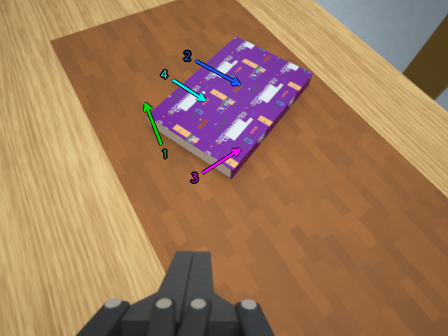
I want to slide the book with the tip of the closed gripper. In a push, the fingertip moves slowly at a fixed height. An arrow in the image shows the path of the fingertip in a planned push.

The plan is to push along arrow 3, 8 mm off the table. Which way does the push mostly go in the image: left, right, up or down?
right

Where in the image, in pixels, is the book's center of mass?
[234, 99]

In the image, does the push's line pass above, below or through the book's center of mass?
Below it

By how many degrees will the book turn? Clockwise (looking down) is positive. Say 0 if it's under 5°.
-15
